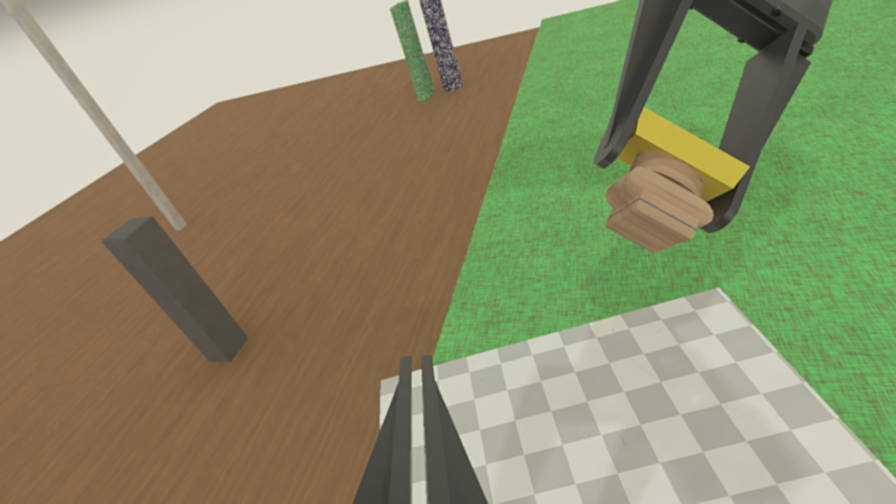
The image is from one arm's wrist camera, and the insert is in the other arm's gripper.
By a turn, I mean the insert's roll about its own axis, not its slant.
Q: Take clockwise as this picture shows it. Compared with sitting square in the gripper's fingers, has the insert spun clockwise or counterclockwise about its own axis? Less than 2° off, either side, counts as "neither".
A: counterclockwise

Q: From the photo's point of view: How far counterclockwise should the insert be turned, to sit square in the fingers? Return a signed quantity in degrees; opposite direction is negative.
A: -3
